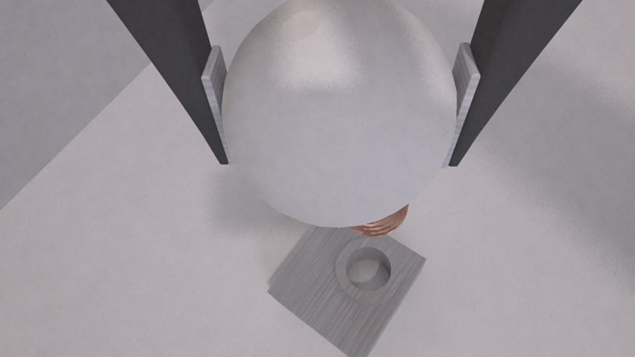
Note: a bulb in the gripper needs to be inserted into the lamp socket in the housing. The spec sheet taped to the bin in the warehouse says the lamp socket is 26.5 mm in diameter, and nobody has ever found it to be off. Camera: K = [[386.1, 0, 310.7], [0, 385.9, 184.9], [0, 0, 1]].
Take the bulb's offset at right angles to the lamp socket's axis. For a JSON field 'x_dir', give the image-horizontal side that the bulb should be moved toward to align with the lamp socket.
left
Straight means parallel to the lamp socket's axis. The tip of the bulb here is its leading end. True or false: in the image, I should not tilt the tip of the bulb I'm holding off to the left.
False
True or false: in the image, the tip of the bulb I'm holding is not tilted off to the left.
True
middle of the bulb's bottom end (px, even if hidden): (375, 207)
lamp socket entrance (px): (368, 268)
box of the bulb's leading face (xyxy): [345, 180, 406, 235]
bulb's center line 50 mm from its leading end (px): (345, 135)
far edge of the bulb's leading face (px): (375, 180)
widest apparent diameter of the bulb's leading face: 61 px
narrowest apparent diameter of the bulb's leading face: 55 px
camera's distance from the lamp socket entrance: 23.4 cm
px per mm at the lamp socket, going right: 1.7
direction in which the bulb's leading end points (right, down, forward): [0.31, 0.45, 0.84]
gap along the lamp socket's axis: 86.6 mm
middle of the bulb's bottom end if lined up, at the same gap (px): (367, 208)
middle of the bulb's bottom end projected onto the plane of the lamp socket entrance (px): (373, 267)
